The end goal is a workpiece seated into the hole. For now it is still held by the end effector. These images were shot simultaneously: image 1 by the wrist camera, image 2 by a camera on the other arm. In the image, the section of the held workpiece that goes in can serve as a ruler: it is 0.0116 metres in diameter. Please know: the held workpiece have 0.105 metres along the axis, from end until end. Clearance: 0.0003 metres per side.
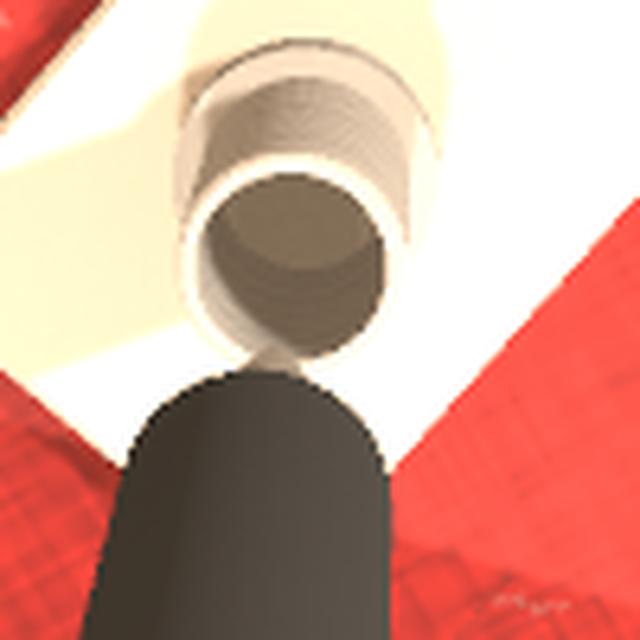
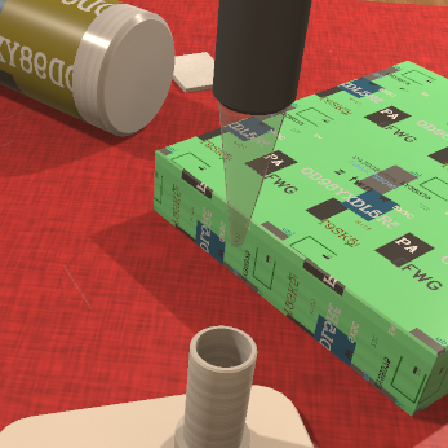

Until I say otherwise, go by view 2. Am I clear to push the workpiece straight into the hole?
Yes. It's lined up and straight, so guide it straight in.
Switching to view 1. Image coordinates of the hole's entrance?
[290, 268]
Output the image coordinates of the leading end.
[274, 366]
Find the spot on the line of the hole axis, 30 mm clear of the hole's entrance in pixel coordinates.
[272, 378]
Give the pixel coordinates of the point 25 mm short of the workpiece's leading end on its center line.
[258, 477]
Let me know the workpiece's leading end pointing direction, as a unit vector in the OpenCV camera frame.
[-0.01, -0.23, 0.97]
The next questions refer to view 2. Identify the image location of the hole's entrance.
[223, 347]
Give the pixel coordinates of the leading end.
[236, 243]
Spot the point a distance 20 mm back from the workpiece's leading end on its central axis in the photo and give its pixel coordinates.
[247, 147]
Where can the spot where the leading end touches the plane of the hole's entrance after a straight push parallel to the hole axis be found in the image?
[223, 347]
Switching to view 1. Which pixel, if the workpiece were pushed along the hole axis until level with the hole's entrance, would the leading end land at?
[290, 266]
